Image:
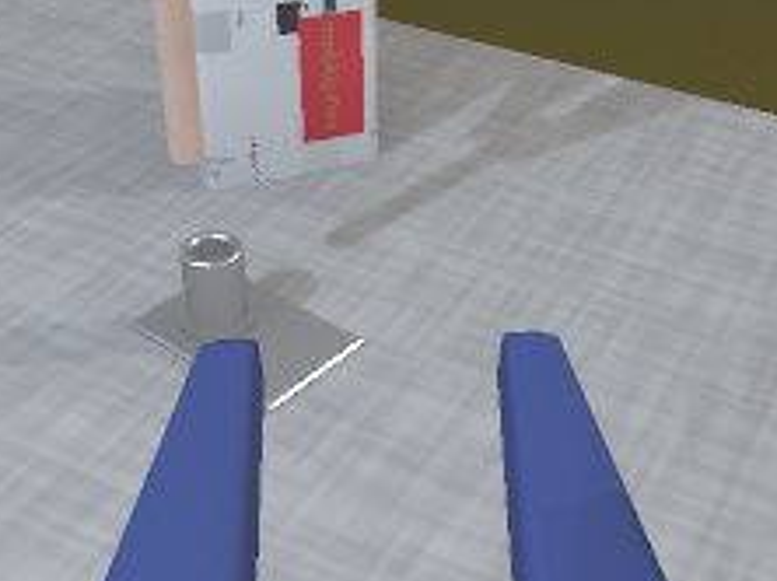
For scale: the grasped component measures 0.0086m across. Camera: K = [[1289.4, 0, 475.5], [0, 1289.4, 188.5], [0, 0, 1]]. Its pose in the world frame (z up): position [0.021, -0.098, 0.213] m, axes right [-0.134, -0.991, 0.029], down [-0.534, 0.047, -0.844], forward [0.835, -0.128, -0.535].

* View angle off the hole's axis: 55°
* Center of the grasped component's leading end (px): (187, 155)
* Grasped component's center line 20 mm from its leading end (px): (179, 82)
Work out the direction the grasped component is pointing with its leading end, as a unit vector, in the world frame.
[0.00, 0.00, -1.00]
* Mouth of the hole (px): (211, 247)
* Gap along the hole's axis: 24.8 mm
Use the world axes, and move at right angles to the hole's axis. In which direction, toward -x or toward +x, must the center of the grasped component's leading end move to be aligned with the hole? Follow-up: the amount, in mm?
3.8 mm -x
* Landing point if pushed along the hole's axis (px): (196, 239)
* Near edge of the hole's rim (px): (212, 259)
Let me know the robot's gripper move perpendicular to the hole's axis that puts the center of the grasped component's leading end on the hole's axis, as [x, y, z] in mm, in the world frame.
[-3.8, -3.9, 0.0]
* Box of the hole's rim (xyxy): [190, 235, 232, 259]
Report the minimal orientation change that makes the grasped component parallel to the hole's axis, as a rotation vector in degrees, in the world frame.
[0, 0, 0]
